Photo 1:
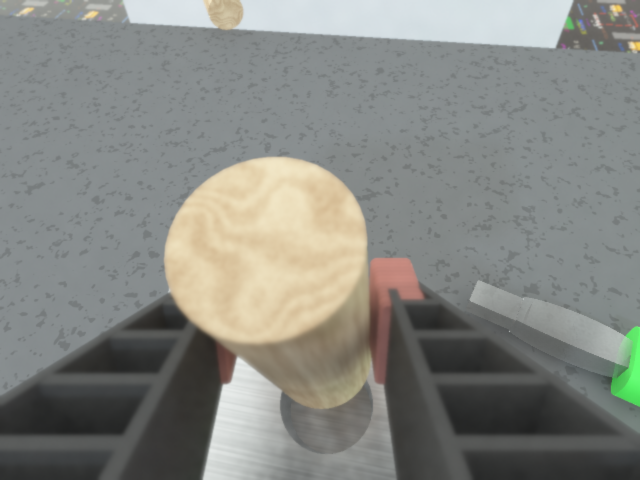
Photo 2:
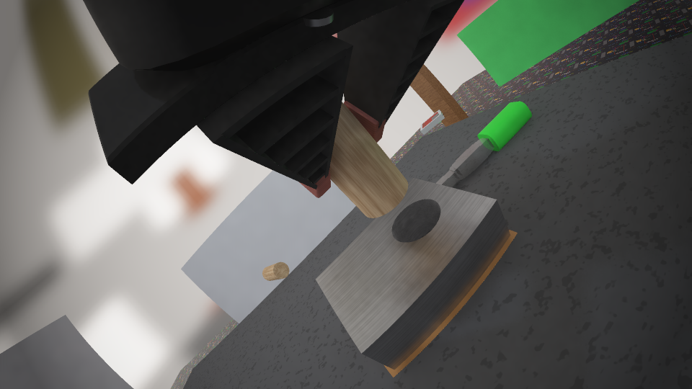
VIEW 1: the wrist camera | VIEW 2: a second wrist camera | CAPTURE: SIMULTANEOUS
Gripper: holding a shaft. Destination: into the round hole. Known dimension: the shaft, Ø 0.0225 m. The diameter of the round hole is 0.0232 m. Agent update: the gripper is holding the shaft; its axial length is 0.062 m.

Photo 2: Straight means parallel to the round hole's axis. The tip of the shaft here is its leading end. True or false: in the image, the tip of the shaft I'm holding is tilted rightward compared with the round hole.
True
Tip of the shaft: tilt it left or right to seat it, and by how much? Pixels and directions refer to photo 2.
Left by 2.0°
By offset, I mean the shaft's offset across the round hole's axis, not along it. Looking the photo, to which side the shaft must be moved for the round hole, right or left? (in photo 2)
Right
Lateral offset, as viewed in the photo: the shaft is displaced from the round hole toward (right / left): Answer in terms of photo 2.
Left
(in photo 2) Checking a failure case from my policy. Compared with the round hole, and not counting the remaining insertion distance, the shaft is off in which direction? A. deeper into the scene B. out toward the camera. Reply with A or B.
A
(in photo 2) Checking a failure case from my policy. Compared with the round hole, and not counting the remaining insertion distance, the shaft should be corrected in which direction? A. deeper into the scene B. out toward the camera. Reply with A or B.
B
